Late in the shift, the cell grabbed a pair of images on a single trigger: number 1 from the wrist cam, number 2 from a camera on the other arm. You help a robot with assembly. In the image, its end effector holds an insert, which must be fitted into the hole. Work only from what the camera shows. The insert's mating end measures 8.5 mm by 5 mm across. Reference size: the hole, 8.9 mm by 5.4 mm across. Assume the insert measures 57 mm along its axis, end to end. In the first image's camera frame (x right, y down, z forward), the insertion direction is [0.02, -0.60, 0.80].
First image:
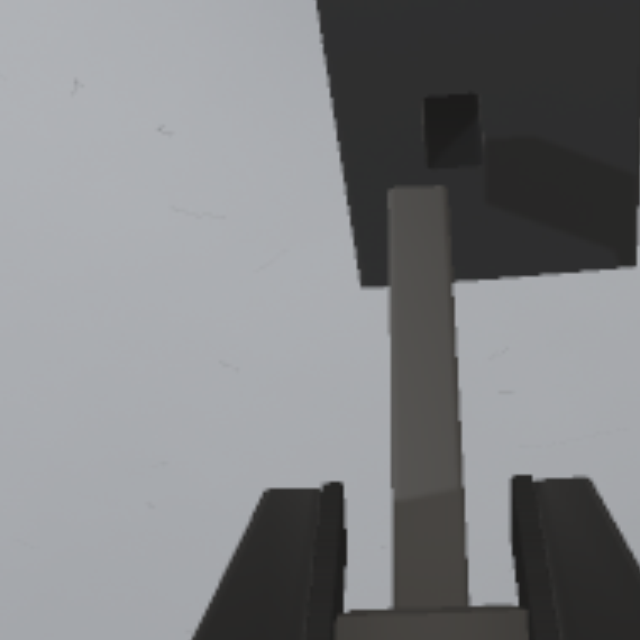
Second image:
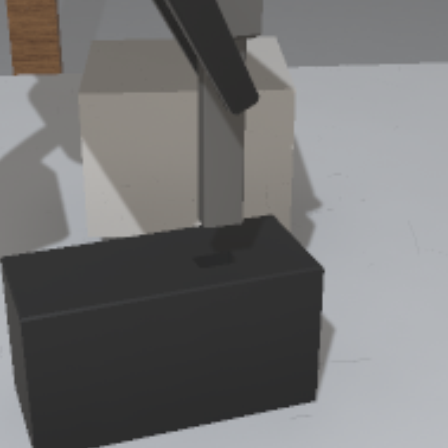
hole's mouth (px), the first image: (452, 132)
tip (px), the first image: (419, 222)
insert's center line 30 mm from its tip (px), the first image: (428, 524)
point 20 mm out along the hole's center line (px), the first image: (463, 299)
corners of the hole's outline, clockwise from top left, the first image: (419, 97), (479, 92), (484, 165), (426, 170)
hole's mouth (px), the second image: (215, 259)
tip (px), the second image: (220, 220)
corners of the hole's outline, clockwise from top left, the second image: (191, 257), (230, 251), (239, 262), (199, 268)
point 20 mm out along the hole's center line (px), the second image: (215, 175)
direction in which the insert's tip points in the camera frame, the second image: [0.03, 0.89, 0.46]
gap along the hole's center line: 11.0 mm
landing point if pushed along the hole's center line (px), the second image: (220, 266)
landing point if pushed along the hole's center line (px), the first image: (415, 135)

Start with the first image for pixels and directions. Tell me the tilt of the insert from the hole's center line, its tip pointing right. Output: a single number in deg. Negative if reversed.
0

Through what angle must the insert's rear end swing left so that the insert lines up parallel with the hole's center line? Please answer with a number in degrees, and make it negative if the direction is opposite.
0

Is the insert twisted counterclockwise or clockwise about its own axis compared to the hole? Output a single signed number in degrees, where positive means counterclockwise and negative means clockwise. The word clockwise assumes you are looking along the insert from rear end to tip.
-3
